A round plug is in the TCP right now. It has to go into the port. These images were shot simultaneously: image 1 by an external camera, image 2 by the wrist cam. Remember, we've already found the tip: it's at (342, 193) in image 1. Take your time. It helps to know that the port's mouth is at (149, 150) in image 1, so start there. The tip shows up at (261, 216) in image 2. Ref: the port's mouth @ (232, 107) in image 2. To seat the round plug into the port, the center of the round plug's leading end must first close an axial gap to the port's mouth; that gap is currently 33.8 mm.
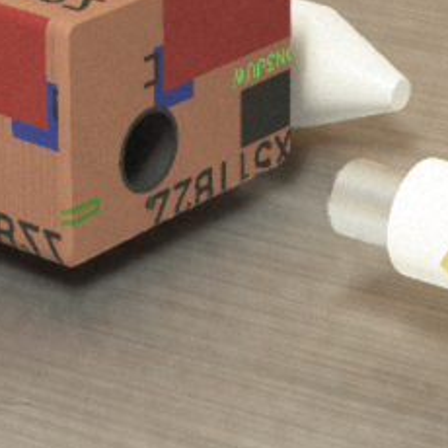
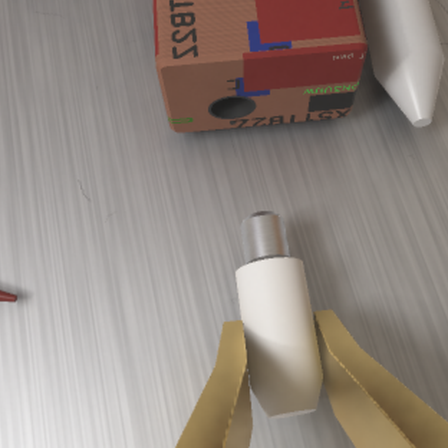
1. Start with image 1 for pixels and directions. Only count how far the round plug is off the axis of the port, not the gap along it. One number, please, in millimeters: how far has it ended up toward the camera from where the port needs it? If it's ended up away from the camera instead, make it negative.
-3.8 mm
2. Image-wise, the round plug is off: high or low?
High
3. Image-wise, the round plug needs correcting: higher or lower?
Lower
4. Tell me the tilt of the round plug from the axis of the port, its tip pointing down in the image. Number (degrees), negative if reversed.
1.2
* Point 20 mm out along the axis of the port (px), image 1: (250, 183)
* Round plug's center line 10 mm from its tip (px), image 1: (398, 210)
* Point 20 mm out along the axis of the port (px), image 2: (238, 171)
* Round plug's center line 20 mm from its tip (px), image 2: (272, 291)
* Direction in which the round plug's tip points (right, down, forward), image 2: [-0.15, -0.87, 0.48]
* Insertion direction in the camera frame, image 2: [-0.12, -0.87, 0.48]
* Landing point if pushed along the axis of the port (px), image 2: (248, 105)
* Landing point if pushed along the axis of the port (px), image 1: (168, 137)
